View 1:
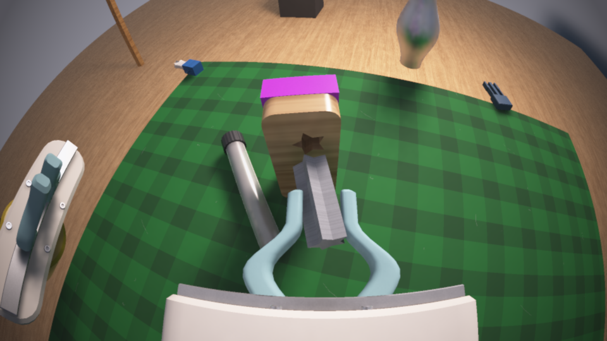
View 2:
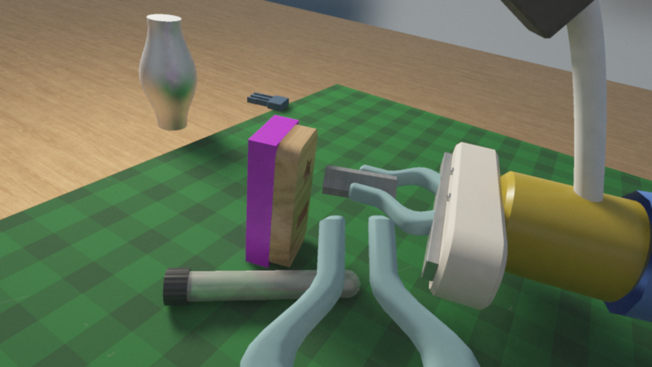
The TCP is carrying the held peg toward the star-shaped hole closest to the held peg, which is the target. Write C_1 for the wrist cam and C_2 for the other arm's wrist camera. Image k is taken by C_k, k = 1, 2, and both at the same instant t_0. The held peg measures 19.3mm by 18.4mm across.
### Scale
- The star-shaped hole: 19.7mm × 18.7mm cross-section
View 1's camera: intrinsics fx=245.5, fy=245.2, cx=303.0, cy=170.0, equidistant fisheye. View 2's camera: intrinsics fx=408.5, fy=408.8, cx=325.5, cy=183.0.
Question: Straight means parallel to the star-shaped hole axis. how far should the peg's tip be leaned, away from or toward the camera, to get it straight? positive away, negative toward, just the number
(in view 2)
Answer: +7.4°
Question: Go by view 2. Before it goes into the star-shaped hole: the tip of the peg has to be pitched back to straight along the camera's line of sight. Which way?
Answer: Away from the lens
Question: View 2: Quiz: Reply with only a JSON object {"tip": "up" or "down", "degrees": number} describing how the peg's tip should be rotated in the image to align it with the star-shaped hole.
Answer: {"tip": "up", "degrees": 3.9}
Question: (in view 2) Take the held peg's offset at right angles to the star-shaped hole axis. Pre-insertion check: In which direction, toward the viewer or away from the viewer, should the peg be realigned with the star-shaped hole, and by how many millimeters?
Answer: Toward the viewer, 2 mm
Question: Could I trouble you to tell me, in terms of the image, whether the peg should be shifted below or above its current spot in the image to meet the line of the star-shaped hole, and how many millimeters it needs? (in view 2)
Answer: Above, 3 mm
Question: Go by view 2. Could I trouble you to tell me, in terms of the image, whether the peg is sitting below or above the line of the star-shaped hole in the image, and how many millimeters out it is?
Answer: Below, 3 mm
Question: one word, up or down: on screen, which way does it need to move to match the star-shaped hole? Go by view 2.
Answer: up
